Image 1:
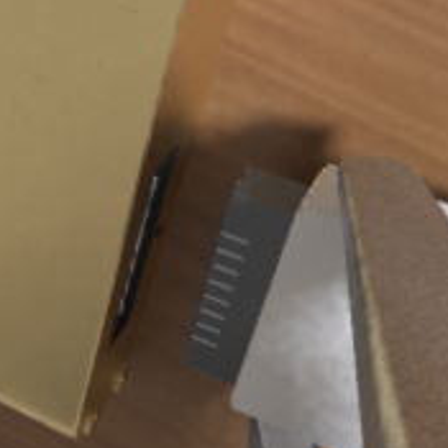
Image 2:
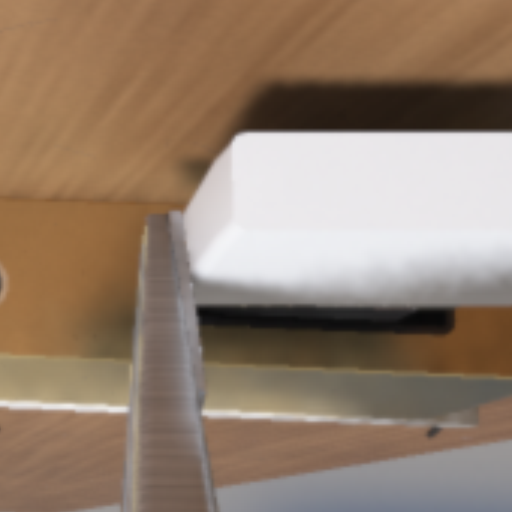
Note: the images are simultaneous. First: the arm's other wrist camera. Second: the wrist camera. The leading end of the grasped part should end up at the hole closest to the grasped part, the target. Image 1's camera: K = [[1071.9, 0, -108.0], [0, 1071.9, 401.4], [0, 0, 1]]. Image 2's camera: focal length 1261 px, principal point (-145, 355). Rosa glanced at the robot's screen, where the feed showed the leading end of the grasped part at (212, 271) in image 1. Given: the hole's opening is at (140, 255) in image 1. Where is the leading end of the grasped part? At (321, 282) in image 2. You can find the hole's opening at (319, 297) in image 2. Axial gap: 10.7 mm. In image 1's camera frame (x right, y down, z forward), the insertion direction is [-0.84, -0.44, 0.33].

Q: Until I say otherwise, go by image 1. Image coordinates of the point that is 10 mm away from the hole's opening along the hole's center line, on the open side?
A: (204, 283)

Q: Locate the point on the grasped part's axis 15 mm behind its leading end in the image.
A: (318, 313)

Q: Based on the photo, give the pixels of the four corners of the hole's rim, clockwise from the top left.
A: (176, 149), (127, 320), (108, 347), (154, 176)

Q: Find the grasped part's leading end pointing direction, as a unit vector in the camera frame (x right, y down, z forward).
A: [-0.84, -0.41, 0.36]

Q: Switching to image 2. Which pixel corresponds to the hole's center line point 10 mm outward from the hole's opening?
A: (344, 280)

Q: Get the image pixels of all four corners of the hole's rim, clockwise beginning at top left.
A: (193, 266), (446, 276), (447, 327), (192, 317)

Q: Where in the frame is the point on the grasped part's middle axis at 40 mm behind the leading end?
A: (438, 184)

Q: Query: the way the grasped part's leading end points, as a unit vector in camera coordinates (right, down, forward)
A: [0.09, 0.17, 0.98]

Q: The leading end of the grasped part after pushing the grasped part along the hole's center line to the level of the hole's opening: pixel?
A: (296, 300)

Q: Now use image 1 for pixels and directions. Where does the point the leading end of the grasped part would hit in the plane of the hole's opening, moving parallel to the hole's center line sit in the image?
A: (142, 242)

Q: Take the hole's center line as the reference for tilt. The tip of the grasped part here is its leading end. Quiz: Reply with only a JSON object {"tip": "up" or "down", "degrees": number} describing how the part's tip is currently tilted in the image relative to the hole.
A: {"tip": "down", "degrees": 2}

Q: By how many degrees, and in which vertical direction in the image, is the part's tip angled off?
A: 2° down

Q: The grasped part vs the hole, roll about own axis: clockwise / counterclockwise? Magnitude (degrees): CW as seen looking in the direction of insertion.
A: Counterclockwise, 2°

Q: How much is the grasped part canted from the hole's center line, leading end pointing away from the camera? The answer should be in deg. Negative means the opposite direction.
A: 1

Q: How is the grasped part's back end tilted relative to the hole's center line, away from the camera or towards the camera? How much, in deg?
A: Towards, 1°

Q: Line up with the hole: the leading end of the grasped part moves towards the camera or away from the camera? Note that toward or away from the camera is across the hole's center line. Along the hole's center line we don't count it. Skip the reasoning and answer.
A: Away

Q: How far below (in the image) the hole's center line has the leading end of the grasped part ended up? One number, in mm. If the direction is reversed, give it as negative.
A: -2
